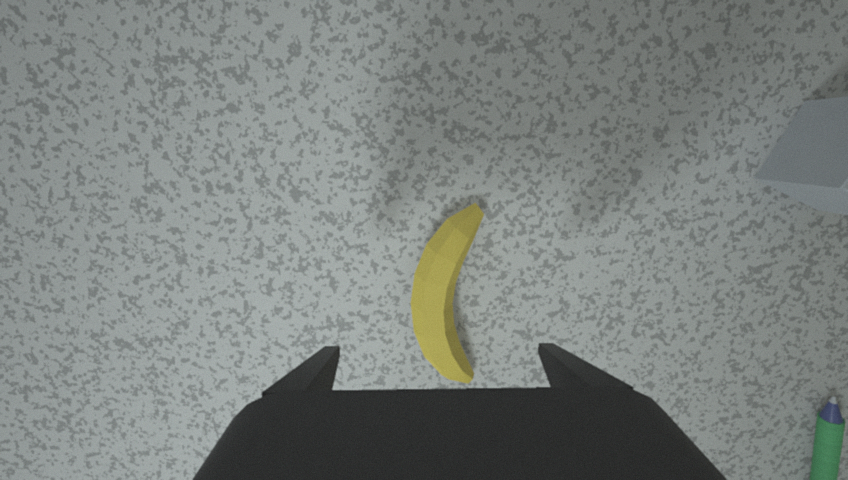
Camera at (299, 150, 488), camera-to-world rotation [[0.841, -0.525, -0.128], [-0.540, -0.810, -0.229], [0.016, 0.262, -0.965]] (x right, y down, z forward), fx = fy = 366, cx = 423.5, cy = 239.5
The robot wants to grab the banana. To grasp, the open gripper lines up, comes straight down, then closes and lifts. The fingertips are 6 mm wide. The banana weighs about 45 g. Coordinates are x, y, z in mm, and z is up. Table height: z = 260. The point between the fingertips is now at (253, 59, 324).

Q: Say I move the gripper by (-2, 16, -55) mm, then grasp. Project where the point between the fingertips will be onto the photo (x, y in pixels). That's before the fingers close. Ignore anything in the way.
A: (418, 284)

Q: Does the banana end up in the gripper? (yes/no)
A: yes

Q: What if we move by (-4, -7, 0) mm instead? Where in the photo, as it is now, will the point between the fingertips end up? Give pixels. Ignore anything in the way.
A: (440, 362)
